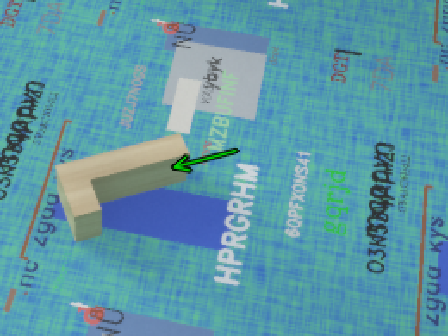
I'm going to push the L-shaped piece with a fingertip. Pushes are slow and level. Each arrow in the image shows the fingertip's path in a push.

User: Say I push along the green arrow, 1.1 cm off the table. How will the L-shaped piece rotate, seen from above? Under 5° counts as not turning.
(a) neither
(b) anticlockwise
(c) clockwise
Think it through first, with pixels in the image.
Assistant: The push goes from [236, 150] to [174, 167].
In the image, it goes mostly left.
The center of mass is at [113, 181].
The push's line passes through the center of mass.
Pushing left, through the center of mass, slides it with almost no turn.
Answer: a
